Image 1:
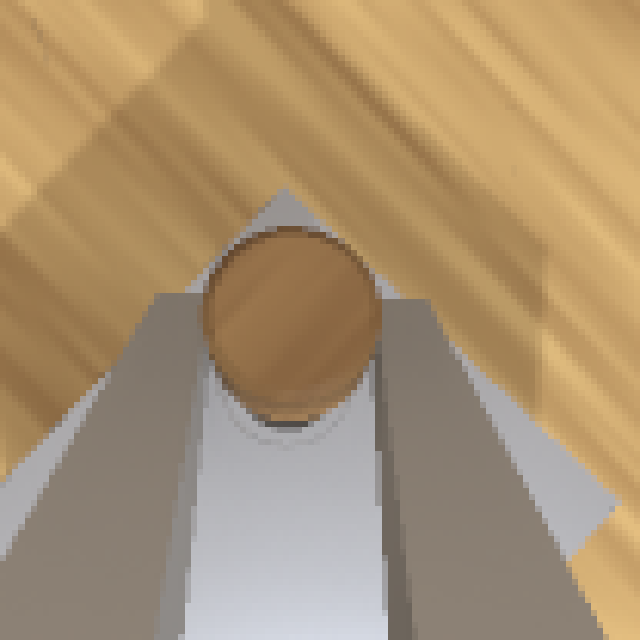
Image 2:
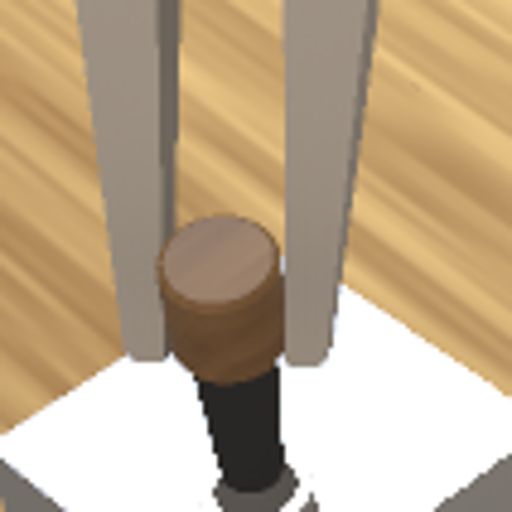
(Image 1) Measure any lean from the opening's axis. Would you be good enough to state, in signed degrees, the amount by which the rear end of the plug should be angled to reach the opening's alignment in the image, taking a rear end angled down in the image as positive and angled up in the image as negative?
+11°
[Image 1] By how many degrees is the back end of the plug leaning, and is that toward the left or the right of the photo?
4°, toward the left.
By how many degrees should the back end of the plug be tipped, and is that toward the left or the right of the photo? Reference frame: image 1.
4°, toward the right.
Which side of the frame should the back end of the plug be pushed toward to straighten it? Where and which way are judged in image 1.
Right
